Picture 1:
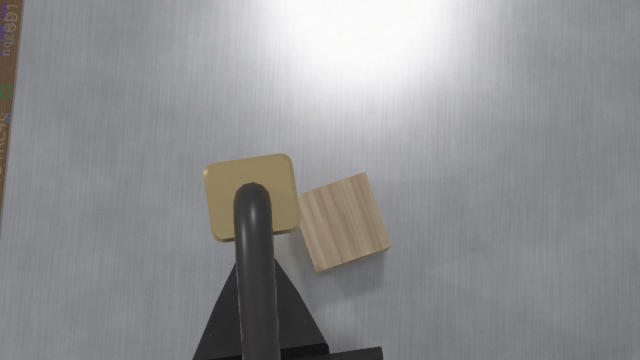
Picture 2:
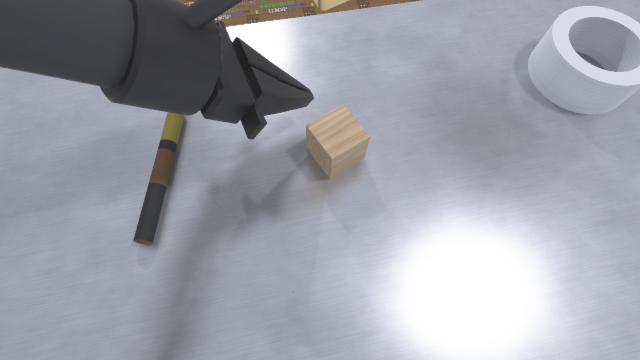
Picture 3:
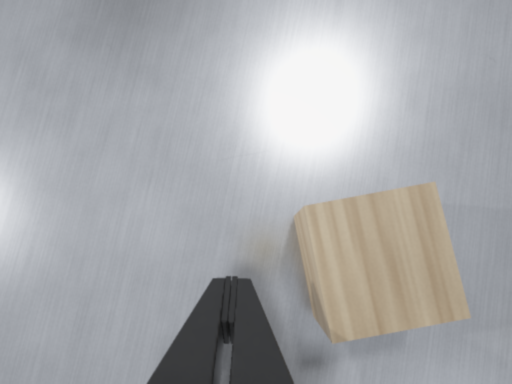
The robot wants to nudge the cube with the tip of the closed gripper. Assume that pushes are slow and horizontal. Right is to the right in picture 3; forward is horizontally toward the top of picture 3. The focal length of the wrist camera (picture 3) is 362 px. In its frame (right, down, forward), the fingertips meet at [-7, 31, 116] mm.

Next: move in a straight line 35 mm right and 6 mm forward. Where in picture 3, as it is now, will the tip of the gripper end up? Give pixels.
[340, 268]

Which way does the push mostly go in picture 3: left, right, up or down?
right

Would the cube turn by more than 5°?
No

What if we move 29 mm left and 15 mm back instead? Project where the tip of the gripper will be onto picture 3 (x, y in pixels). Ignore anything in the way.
[141, 337]

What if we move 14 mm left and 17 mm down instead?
[199, 282]

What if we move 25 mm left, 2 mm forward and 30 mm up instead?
[117, 292]

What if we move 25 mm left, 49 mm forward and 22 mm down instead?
[177, 156]

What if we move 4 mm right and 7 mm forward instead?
[244, 266]
